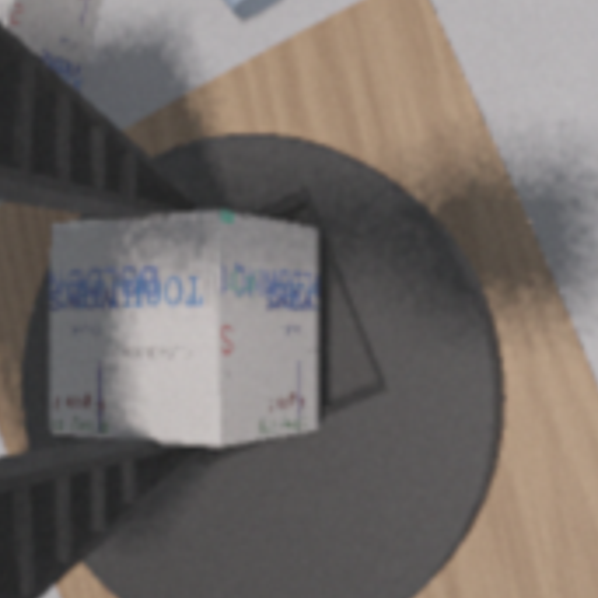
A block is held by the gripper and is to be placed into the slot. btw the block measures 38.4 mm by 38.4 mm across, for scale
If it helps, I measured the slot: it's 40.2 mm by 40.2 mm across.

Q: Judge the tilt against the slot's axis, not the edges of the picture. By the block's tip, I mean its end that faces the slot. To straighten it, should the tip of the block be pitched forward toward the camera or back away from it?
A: The tip should be pitched back away from the camera.
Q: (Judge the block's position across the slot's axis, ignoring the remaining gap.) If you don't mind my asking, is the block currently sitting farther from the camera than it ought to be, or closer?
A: farther
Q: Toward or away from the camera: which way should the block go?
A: Toward the camera
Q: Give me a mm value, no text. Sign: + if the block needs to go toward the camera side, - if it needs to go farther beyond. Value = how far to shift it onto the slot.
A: 2
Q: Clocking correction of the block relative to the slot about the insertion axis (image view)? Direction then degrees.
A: CCW 23 deg
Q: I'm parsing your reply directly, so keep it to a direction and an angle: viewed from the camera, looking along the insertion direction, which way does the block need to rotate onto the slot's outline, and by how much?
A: counterclockwise 23°
